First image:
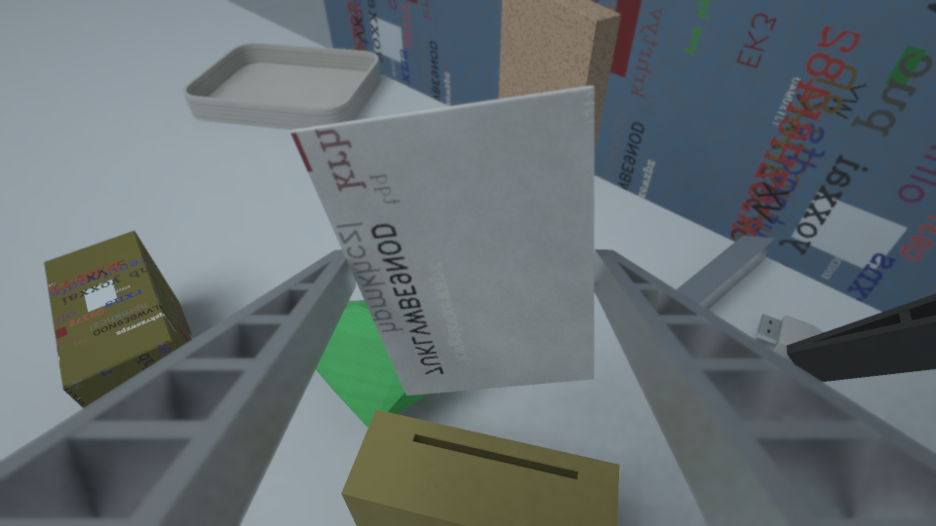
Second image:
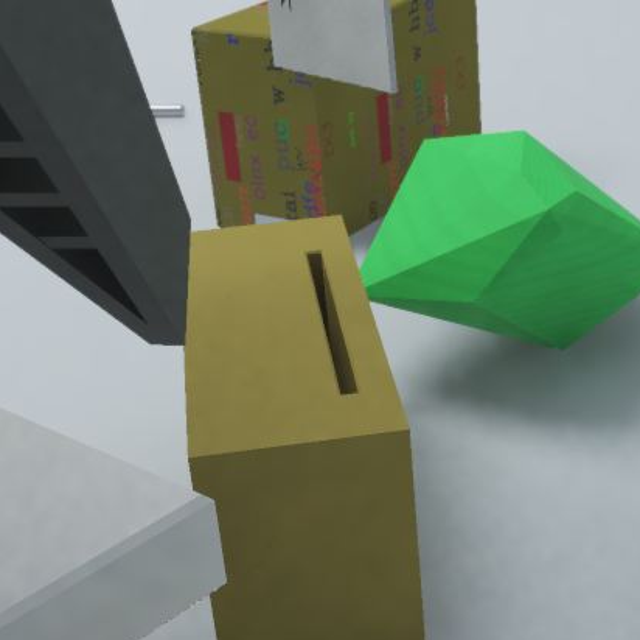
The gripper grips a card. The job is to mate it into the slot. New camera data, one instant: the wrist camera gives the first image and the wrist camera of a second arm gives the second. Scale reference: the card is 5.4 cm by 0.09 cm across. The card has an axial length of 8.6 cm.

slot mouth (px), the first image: [494, 455]
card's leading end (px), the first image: [498, 386]
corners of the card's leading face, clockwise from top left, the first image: [411, 392], [588, 377], [589, 380], [411, 395]
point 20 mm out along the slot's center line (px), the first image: [495, 426]
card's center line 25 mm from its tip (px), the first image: [486, 331]
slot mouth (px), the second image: [329, 314]
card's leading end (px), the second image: [329, 78]
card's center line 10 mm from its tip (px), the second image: [322, 7]
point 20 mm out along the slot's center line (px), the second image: [318, 195]
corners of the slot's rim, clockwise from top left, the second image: [306, 252], [320, 250], [358, 391], [340, 393]
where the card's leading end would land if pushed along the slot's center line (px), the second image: [350, 311]
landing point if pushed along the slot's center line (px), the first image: [494, 446]
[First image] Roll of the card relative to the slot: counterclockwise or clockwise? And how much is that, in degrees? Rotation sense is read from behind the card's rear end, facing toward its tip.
14° counterclockwise
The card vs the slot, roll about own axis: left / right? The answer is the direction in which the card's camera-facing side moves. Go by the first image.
right
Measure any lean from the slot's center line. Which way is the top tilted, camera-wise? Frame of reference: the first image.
Away from the camera.
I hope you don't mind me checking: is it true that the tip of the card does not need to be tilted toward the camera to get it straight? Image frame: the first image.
Yes
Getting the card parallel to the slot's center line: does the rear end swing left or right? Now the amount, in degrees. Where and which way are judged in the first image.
9° right
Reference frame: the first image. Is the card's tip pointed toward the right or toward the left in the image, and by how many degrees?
Toward the right, 9°
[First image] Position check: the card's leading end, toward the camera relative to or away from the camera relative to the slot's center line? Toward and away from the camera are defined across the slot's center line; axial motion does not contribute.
away
